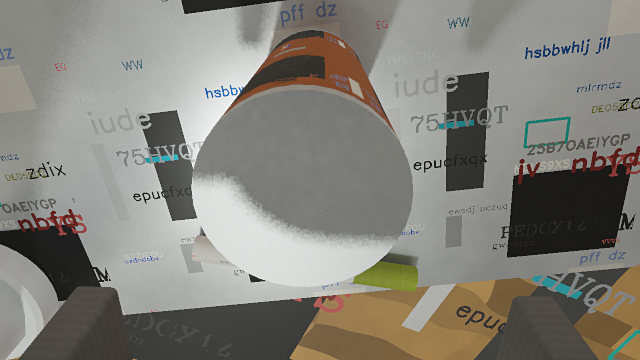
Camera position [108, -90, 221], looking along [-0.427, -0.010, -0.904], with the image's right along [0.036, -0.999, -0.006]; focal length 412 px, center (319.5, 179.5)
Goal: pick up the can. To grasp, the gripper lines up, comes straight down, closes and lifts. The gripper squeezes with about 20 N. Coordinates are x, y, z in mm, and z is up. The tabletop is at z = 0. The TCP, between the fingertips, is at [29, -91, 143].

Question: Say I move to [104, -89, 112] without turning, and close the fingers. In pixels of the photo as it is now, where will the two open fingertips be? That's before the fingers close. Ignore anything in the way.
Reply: [124, 0] and [515, 10]

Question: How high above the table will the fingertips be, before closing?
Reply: 112 mm

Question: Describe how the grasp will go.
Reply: The fingers miss it, and close on air.

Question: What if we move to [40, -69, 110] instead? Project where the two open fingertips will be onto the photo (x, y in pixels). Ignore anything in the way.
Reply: [97, 220] and [401, 226]

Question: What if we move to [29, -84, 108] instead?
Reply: [150, 246] and [441, 252]

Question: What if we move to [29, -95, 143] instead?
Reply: [142, 325] and [517, 333]

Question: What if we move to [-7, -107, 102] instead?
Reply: [229, 318] and [480, 323]
